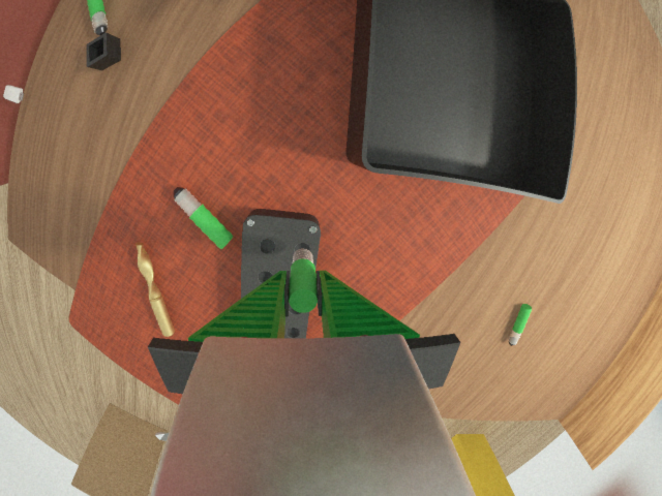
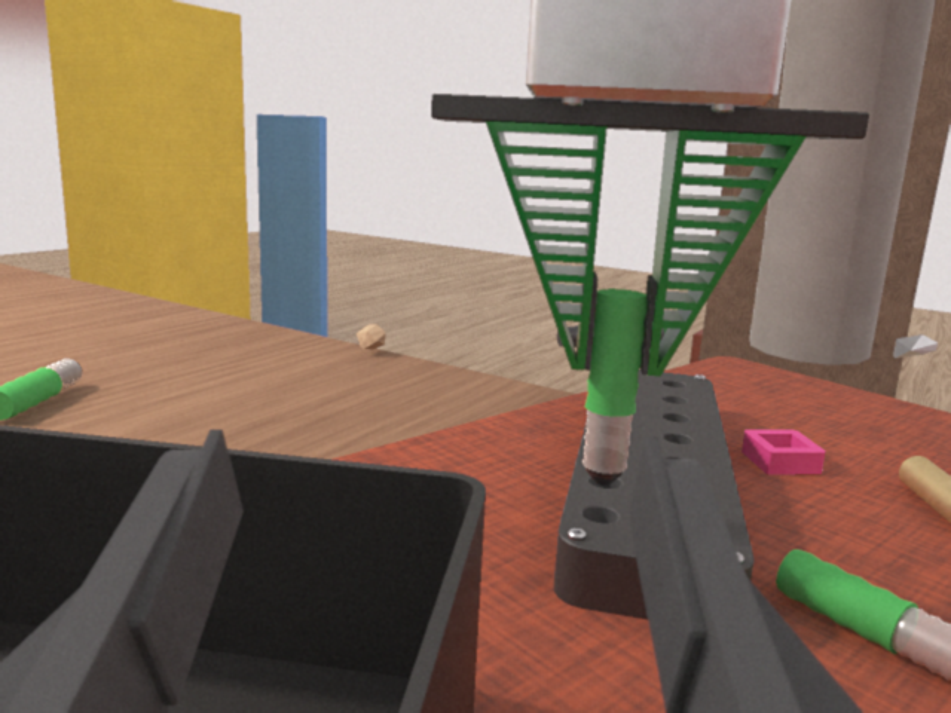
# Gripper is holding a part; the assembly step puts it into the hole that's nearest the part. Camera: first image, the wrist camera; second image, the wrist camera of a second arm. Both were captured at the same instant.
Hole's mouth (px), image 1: (302, 250)
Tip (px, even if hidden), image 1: (302, 254)
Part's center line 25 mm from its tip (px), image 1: (302, 272)
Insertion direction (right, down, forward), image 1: [-0.09, -0.38, 0.92]
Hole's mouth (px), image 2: (600, 514)
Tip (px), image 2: (603, 482)
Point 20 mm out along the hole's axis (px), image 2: (606, 449)
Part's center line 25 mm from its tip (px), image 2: (611, 398)
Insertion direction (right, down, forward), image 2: [-0.05, 0.96, 0.27]
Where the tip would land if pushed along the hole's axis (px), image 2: (599, 516)
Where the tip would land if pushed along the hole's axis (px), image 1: (302, 248)
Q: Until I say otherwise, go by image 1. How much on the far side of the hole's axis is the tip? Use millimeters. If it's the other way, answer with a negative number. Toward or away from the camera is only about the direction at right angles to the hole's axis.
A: -1.6
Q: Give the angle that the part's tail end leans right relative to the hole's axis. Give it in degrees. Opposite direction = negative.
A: 0
